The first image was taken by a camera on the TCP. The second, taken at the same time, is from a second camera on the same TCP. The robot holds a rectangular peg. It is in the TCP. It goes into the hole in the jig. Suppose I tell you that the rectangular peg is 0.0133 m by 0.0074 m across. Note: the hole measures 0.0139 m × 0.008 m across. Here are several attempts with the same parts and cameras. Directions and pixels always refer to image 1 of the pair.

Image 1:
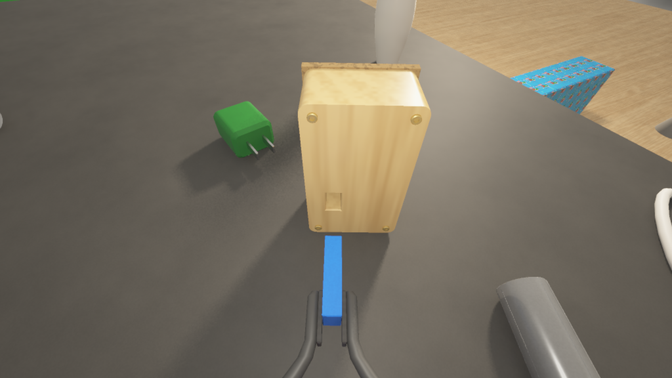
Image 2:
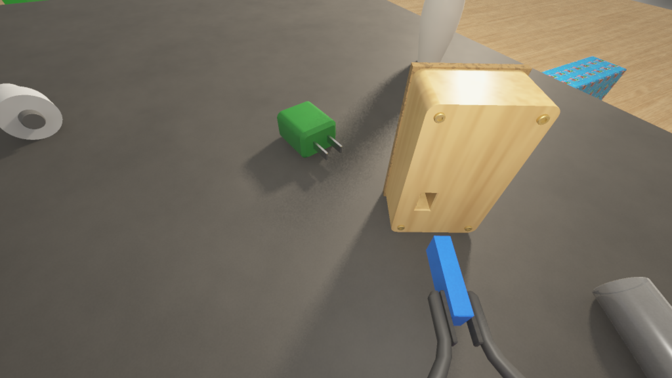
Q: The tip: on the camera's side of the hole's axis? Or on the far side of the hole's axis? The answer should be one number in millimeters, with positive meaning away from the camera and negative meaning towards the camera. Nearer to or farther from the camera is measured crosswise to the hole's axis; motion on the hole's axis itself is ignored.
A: 0.0

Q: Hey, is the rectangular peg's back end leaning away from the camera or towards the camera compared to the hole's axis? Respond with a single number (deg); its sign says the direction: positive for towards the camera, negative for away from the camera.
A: -1

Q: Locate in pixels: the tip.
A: (333, 242)

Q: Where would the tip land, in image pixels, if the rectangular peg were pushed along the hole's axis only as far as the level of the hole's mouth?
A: (333, 202)

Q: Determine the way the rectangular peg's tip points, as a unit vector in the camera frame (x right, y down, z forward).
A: [0.01, -0.76, 0.65]

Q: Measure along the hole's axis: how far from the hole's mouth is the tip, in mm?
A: 24.5 mm

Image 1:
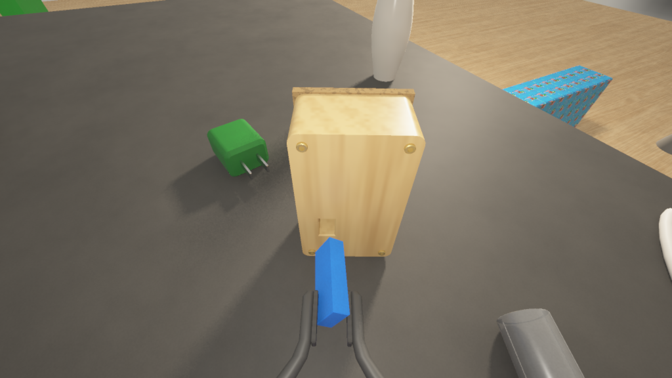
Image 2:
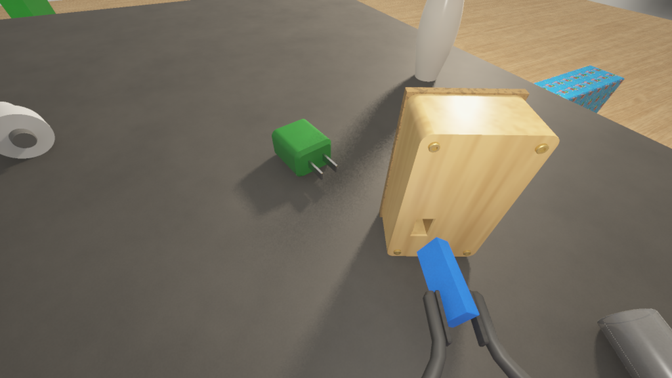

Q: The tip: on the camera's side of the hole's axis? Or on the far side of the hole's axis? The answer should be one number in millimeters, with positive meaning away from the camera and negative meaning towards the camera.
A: -1.9

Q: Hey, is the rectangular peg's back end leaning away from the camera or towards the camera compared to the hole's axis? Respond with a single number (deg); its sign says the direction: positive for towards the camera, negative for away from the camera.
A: +5

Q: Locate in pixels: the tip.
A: (329, 246)

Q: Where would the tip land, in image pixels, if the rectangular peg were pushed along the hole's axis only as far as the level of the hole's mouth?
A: (329, 225)

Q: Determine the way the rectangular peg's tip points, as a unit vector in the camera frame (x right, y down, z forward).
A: [-0.06, -0.68, 0.73]

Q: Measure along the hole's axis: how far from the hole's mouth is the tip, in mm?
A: 12.0 mm

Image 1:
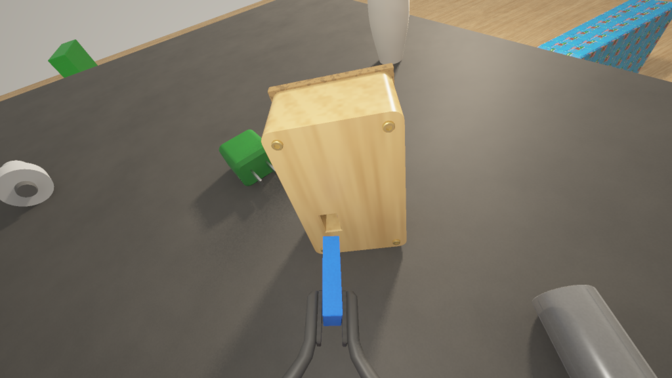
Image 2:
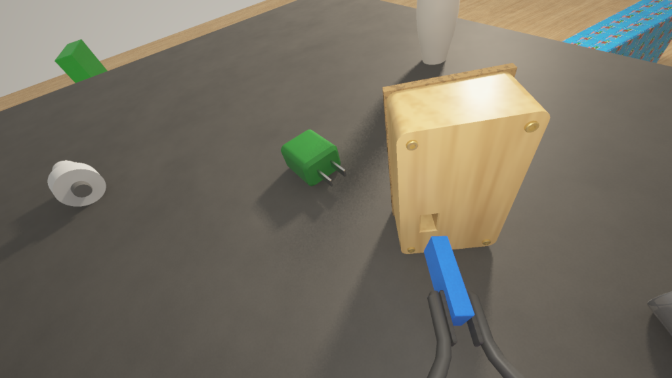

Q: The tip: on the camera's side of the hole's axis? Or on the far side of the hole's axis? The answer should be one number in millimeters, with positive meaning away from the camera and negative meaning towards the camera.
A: +0.2

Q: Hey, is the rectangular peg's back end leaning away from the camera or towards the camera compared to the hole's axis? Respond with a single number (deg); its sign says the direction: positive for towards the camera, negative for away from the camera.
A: -1

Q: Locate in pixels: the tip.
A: (330, 243)

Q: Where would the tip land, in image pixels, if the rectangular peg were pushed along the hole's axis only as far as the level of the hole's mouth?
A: (331, 223)

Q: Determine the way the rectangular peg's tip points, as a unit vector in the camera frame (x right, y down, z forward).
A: [-0.03, -0.75, 0.66]

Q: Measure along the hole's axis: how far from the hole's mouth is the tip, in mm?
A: 11.3 mm
